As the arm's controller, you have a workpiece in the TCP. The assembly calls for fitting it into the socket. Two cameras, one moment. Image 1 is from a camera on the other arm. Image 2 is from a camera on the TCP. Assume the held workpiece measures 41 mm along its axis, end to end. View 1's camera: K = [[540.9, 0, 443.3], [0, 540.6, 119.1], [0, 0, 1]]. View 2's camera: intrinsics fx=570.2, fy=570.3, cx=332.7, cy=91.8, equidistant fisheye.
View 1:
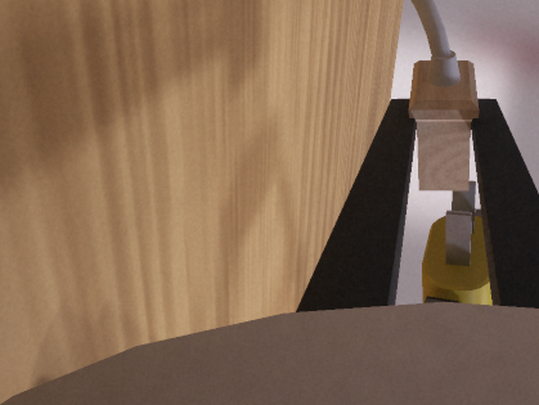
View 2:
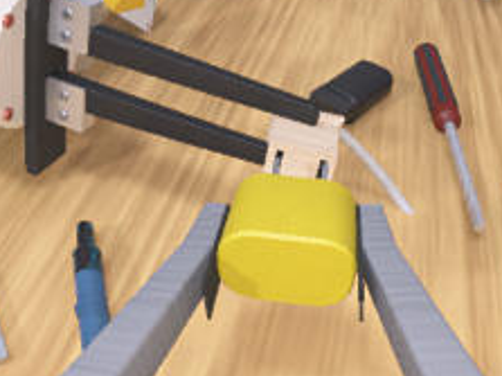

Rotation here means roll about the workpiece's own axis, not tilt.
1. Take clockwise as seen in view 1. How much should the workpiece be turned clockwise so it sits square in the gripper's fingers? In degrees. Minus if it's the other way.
6

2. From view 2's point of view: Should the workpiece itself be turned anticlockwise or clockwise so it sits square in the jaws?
Anticlockwise

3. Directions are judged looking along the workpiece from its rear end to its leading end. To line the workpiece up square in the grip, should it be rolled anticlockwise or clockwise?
Anticlockwise
